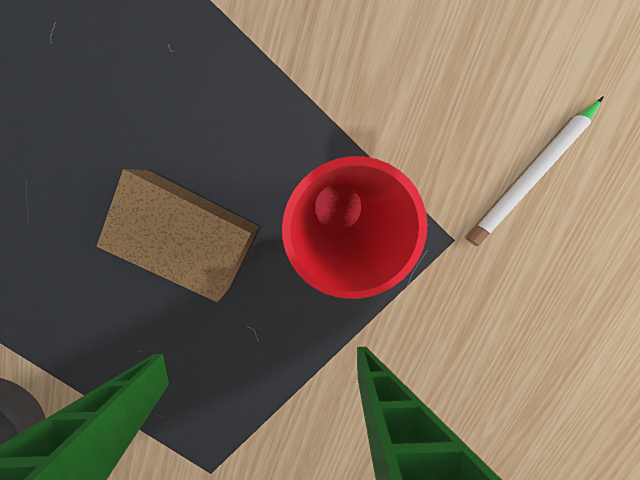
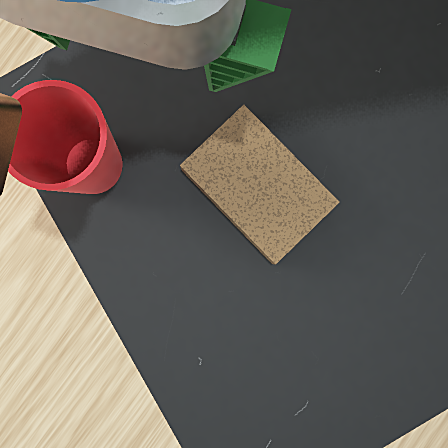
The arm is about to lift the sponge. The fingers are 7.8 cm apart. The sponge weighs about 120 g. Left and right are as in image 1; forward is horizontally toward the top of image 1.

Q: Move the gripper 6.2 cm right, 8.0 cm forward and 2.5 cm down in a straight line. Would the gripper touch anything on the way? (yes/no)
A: yes
